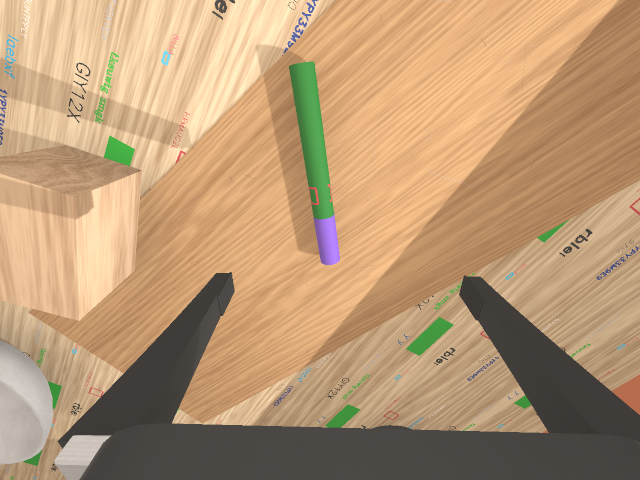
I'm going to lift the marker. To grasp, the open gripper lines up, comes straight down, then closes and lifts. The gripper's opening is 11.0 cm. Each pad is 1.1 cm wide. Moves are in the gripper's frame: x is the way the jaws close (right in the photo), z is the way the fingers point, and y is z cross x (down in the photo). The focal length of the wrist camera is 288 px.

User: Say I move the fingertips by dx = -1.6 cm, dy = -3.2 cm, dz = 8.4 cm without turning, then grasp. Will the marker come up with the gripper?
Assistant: No
